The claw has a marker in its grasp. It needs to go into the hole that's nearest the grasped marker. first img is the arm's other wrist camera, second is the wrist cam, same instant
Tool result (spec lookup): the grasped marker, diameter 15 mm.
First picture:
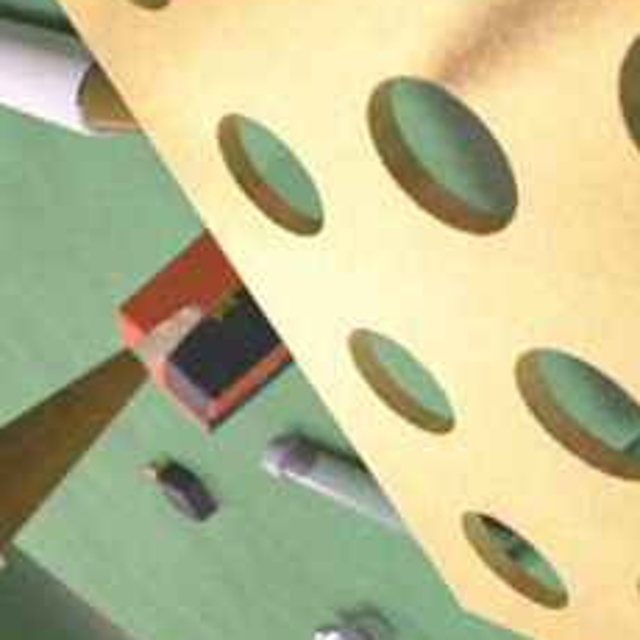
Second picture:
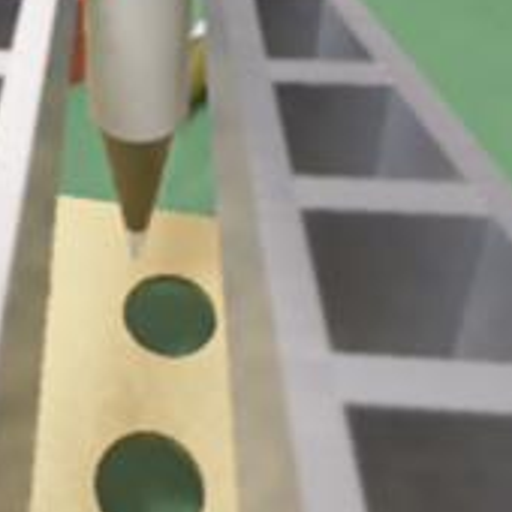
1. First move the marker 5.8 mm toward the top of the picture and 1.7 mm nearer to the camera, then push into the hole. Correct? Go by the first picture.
Yes. It's already straight, so go ahead.
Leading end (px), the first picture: (197, 309)
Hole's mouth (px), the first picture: (269, 177)
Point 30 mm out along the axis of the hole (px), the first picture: (55, 366)
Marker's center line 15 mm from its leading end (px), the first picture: (93, 400)
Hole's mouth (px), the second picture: (169, 313)
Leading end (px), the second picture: (135, 256)
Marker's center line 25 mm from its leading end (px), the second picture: (136, 150)
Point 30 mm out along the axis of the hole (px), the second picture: (174, 195)
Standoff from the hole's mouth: 14.0 mm
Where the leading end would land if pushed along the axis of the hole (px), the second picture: (135, 308)
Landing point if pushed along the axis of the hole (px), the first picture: (298, 221)
